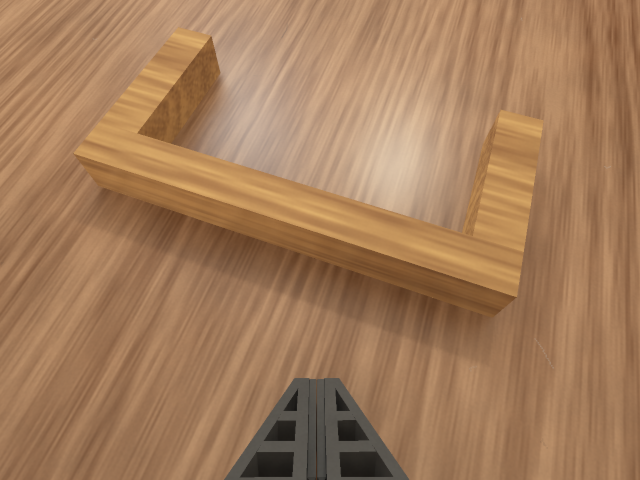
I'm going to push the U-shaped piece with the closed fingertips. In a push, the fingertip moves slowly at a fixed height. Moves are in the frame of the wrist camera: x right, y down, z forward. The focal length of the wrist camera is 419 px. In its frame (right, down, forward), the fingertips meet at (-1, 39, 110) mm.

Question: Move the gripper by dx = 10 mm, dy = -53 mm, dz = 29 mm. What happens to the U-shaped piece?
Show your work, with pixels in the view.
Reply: The push goes from (316, 387) to (348, 197).
In the view, it goes mostly up.
The center of mass is at (302, 180). Projected to the push's height, it's at (303, 187).
The push's line passes right of the center of mass.
Pushing up, right of the center of mass, turns it counterclockwise.
Answer: It slides, and turns counterclockwise by about 15° (seen from above).
